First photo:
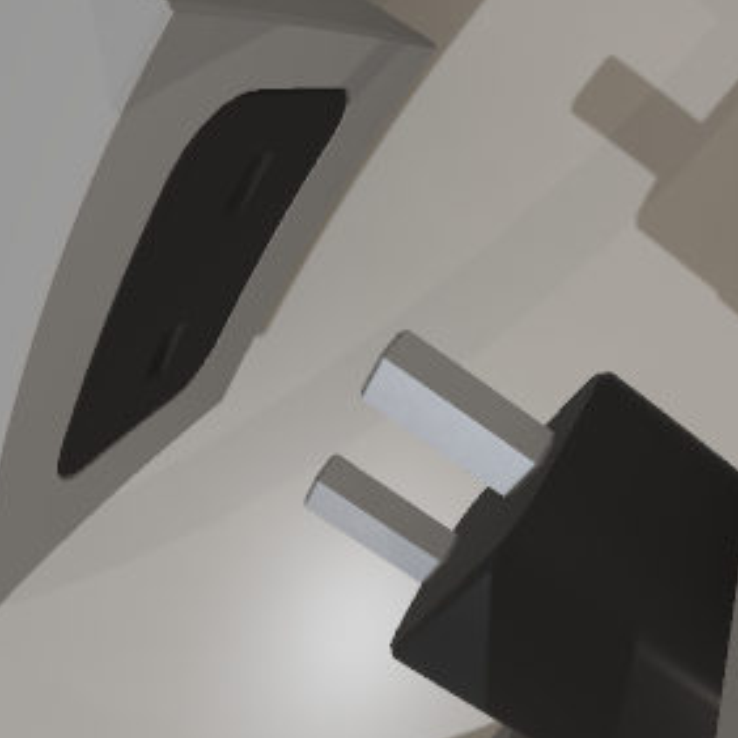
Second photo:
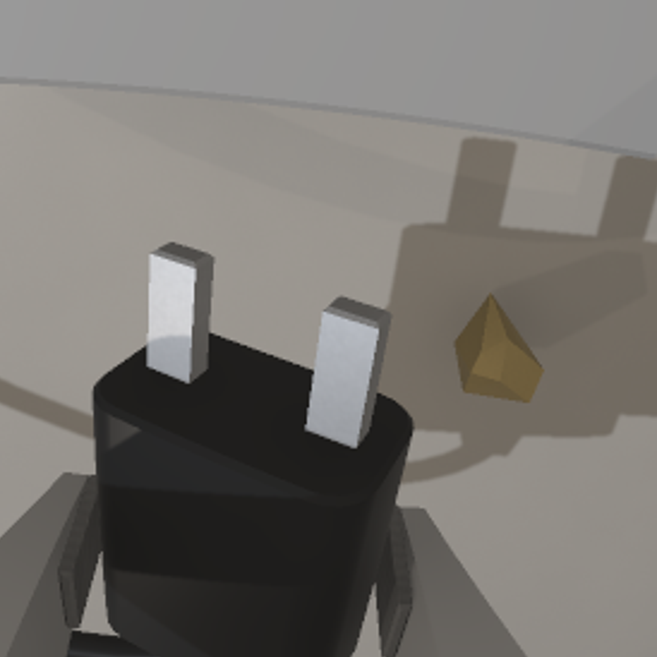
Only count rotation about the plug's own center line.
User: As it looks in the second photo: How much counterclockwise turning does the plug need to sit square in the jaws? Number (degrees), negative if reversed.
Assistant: 26
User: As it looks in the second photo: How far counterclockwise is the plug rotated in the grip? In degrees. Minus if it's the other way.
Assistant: -26
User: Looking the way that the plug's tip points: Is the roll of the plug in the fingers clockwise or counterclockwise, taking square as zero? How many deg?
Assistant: counterclockwise, 26°
